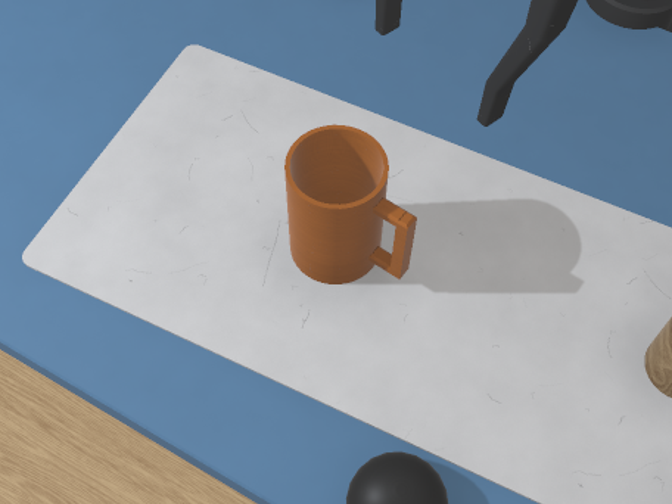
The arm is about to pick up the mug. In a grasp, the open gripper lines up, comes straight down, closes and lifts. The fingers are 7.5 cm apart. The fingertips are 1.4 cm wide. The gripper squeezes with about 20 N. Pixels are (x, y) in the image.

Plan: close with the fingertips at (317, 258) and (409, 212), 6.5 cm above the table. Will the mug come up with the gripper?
Yes
